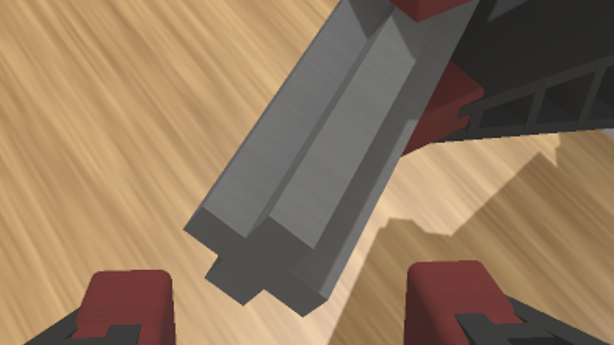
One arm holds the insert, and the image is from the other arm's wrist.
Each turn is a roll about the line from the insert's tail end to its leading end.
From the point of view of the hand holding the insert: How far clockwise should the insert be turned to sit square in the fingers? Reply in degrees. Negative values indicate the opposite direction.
+31
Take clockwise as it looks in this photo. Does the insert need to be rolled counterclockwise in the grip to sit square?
yes
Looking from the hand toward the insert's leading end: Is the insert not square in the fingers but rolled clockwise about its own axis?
no
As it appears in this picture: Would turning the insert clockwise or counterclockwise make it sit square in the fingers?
counterclockwise
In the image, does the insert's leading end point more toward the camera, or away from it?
toward
